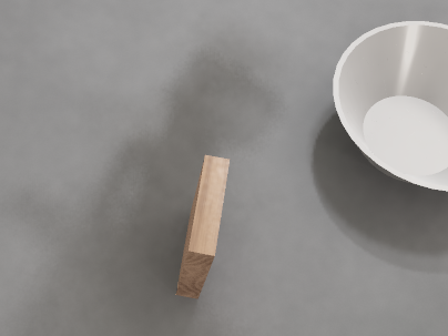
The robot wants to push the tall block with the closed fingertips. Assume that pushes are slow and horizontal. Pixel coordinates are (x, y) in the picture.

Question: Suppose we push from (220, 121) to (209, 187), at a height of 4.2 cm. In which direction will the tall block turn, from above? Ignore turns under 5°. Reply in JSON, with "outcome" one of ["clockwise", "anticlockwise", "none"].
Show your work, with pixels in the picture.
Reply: In the picture, it goes mostly down.
The center of mass is at (201, 230). Projected to the push's height, it's at (203, 225).
The push's line passes through the center of mass.
Pushing down, through the center of mass, slides it with almost no turn.
Answer: {"outcome": "none"}
